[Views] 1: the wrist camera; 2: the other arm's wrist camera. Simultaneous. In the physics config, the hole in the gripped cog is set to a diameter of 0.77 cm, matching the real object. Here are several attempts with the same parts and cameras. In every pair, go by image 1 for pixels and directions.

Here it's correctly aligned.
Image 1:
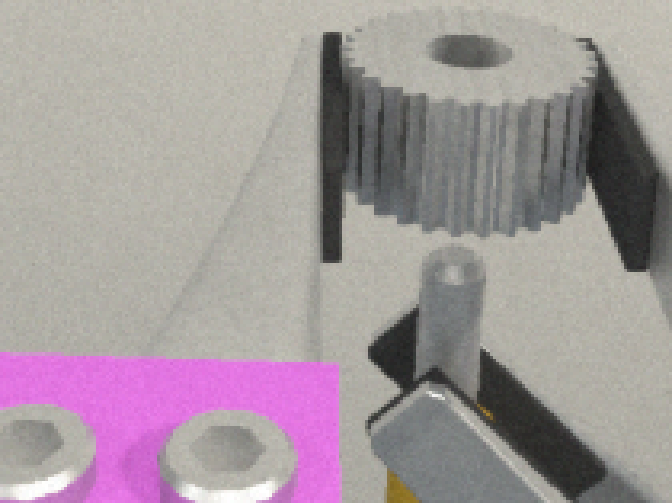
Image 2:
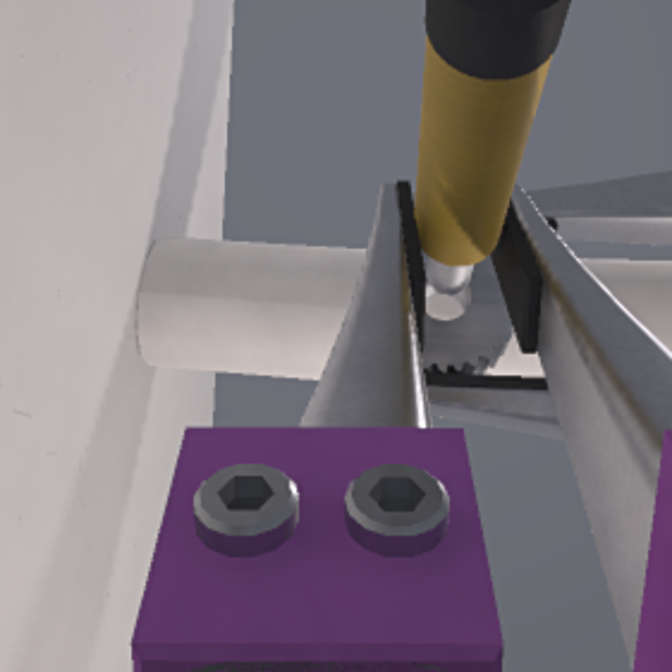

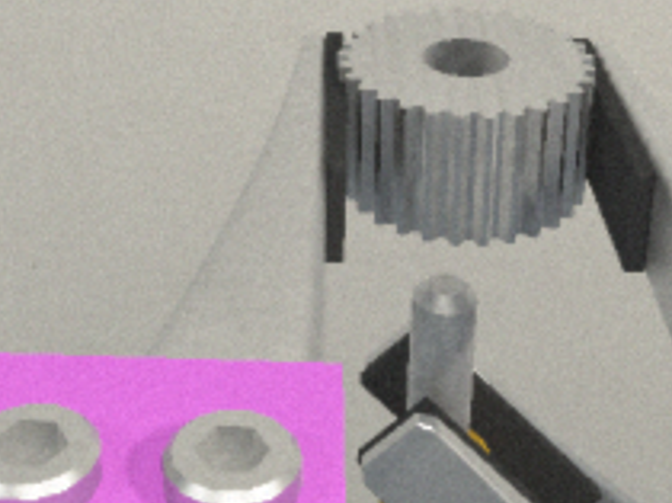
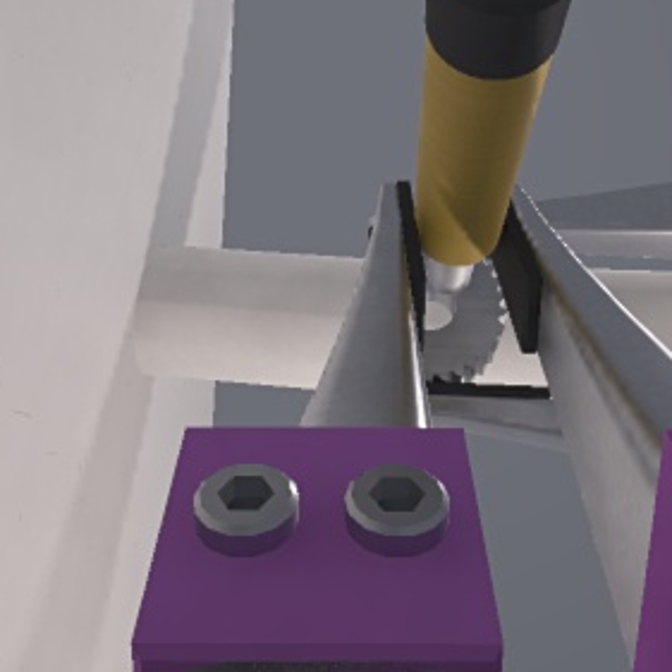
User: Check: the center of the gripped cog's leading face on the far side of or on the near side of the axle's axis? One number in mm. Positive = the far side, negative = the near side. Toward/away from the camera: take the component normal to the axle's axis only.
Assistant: 2.1
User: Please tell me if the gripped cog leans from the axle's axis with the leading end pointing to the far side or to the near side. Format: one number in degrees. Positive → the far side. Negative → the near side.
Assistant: 2
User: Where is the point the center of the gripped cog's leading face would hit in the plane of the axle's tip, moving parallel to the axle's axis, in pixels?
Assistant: [454, 272]
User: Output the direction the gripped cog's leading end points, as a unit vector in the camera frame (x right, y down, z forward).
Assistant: [0.01, 0.93, 0.36]

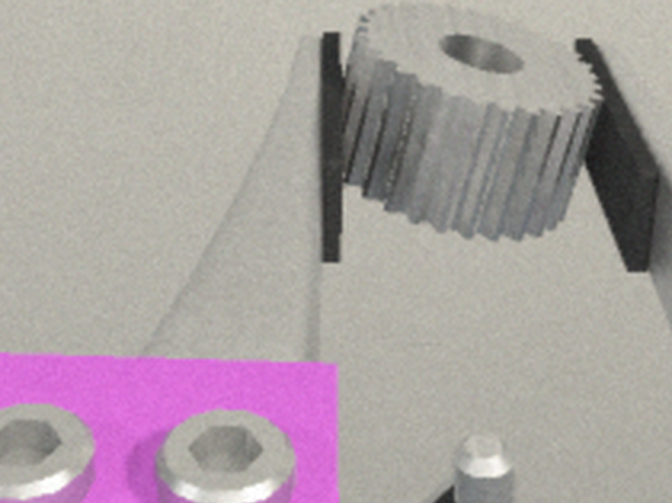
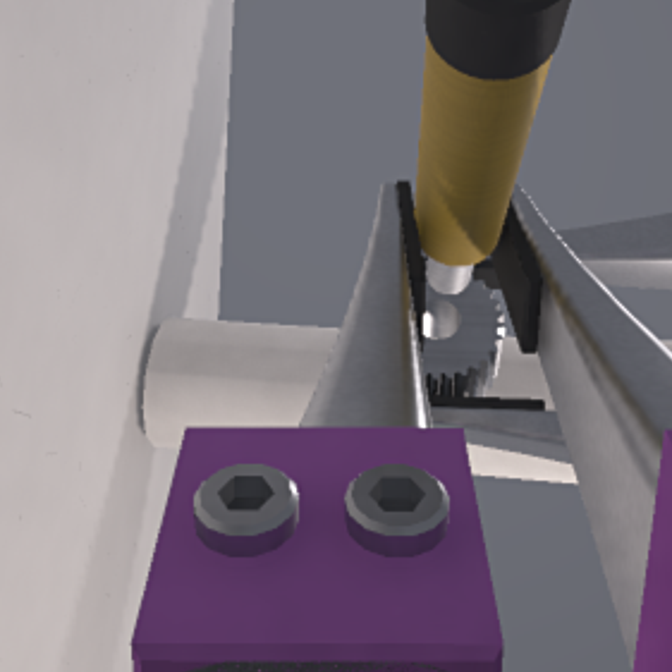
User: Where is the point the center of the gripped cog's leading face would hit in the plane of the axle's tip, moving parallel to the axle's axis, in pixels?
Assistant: [458, 446]
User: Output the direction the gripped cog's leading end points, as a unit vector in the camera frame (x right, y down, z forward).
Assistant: [-0.22, 0.92, 0.31]

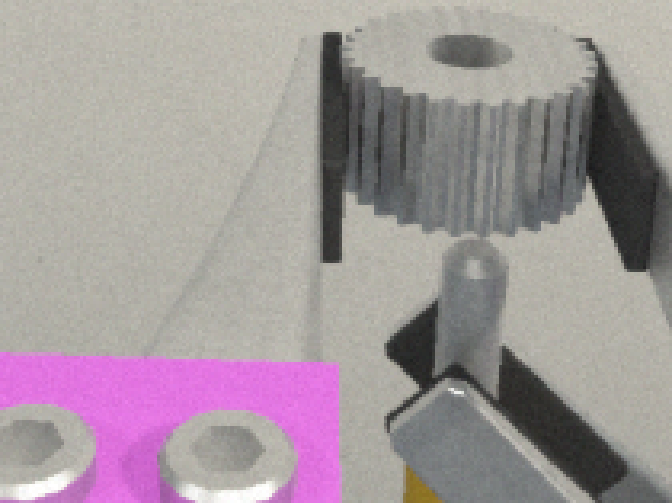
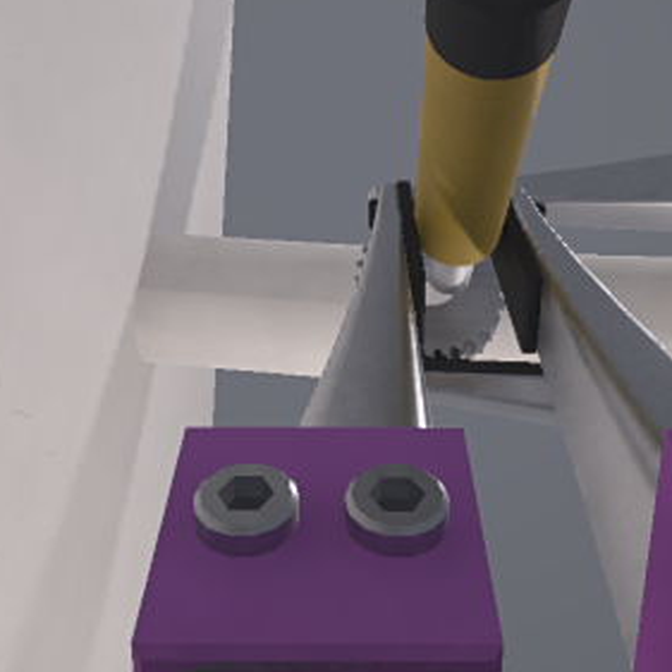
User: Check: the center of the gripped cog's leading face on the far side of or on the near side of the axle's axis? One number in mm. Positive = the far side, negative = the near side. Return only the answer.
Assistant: 1.7
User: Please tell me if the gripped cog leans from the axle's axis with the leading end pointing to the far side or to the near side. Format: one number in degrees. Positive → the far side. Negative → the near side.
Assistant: 0
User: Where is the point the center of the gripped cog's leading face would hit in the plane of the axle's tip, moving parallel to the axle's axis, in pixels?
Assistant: [456, 236]
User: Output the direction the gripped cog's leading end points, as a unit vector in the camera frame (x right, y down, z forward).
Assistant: [-0.02, 0.95, 0.31]

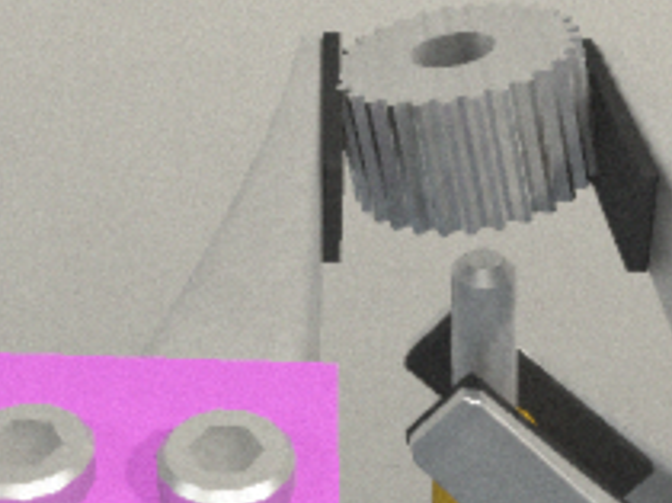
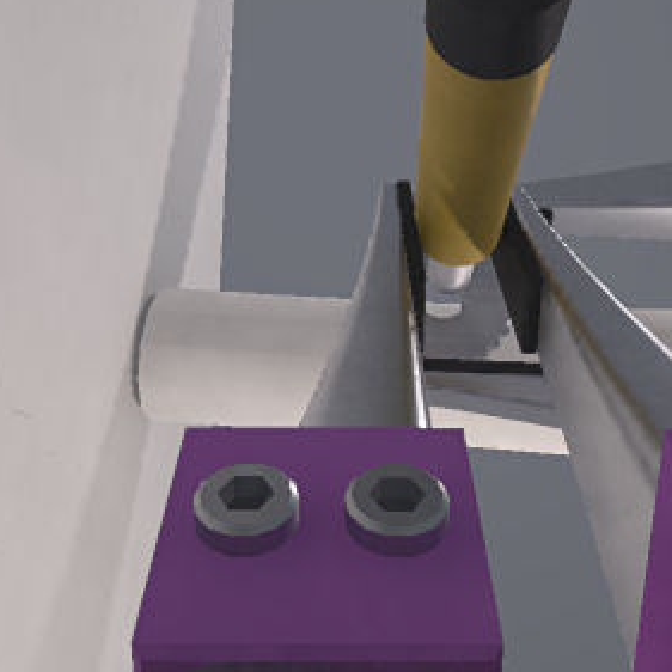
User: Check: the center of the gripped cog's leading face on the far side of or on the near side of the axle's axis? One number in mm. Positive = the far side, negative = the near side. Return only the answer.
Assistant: 0.2
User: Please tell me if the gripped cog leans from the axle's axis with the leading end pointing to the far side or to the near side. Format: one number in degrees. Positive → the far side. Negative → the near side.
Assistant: 0
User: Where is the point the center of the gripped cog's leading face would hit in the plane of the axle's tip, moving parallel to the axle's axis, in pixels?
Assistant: [476, 257]
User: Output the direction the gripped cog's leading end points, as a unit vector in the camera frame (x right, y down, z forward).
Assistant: [0.21, 0.94, 0.28]
